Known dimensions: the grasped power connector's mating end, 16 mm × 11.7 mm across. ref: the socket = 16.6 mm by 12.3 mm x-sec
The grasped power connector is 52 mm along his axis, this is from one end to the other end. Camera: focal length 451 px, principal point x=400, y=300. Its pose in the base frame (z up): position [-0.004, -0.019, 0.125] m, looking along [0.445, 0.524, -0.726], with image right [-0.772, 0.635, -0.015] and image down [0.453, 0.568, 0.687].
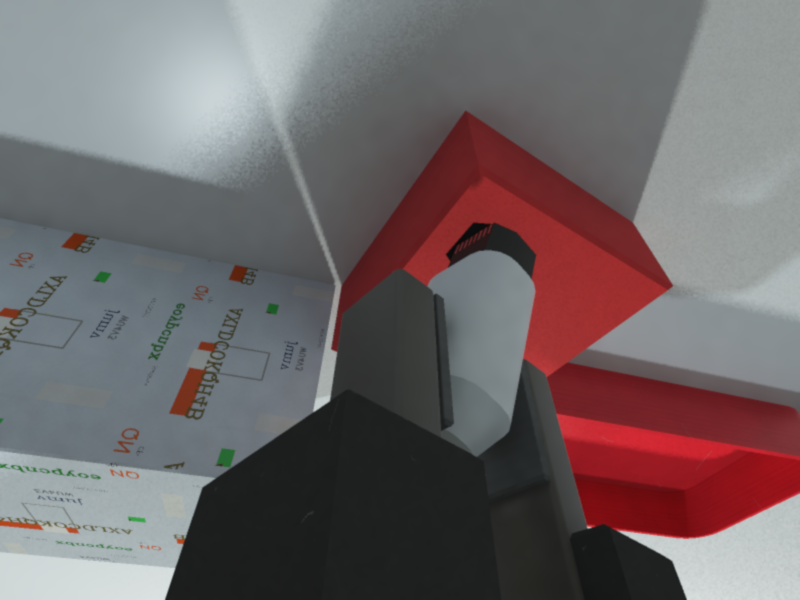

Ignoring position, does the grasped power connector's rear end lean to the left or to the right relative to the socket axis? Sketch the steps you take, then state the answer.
Tip at x=491, y=252
30 mm back along its center line: x=461, y=345
If it were straight, that would be at x=513, y=353
The difference has a component of 49.6 px to the left
At about 5.58 px/mm, that's 49.6 / 5.58 = 8.9 mm
Its rear end leans asin(8.9 / 30) = 17° that way, so its tip points to the right
Answer: left
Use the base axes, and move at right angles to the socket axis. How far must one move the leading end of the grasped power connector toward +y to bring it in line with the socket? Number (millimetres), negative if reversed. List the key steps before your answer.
Move to the right ≈ -2.9 mm, along [-0.92, 0.40, 0.00]
Move further from the camera ≈ 6.1 mm, along [0.40, 0.92, 0.00]
y: -2.9 × 0.4 + 6.1 × 0.92 = 4.5 mm
Answer: 4.5
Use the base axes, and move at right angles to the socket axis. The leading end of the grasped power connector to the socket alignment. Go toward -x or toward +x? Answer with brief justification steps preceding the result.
Move to the right ≈ -2.9 mm, along [-0.92, 0.40, 0.00]
Move further from the camera ≈ 6.1 mm, along [0.40, 0.92, 0.00]
x: -2.9 × -0.92 + 6.1 × 0.4 = 5.1 mm
Answer: +x
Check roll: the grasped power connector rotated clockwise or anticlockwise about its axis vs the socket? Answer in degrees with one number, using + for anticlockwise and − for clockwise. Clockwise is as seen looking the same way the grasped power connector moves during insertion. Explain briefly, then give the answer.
Across its tip, its midline runs from x=475, y=234 to x=507, y=269
Matched to the socket, that would run from x=471, y=236 to x=511, y=267
So it's rolled about 12° clockwise
Answer: -12
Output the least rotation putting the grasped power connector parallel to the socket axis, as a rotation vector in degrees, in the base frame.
[-12, -14, 0]
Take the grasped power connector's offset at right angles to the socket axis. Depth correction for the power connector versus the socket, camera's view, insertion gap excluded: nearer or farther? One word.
farther
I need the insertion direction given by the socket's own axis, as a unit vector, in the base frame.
[0.00, 0.00, -1.00]
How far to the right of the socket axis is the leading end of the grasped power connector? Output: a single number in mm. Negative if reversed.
2.9
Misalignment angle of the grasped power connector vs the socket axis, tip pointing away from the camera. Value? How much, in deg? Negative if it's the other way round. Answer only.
6
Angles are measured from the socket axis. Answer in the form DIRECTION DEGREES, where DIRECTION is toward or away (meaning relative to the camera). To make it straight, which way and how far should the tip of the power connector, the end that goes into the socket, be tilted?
toward 6
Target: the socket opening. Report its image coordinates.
x=478, y=249
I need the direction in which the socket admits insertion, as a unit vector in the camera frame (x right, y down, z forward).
[0.02, -0.69, 0.73]
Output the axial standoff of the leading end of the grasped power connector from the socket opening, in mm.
9.8 mm
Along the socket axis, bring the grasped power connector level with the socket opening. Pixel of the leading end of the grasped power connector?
x=486, y=227
